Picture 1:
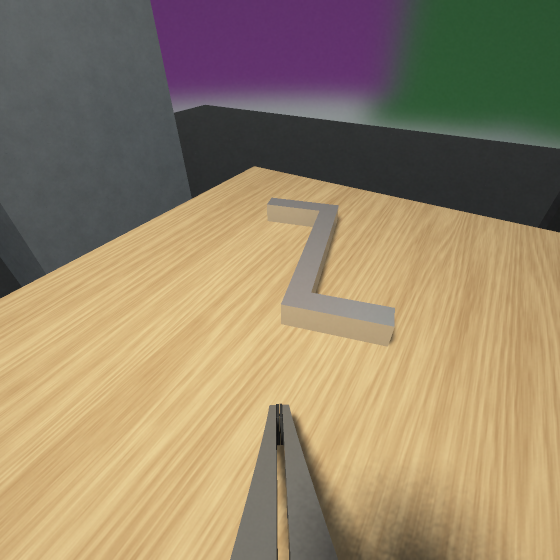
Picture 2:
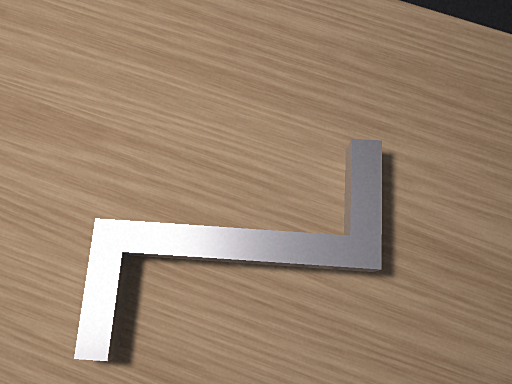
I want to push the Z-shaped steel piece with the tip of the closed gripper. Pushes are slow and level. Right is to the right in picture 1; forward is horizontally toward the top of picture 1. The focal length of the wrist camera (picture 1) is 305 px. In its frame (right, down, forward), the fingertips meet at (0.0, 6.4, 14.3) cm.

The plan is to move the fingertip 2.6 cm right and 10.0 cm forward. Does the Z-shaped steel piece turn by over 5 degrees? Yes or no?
No

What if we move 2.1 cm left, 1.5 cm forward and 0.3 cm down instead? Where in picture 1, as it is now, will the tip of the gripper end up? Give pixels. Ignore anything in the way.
(239, 390)

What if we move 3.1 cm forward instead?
(279, 361)

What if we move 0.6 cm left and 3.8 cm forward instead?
(269, 350)

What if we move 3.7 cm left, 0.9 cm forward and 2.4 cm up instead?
(194, 369)

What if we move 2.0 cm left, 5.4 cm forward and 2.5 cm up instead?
(242, 299)
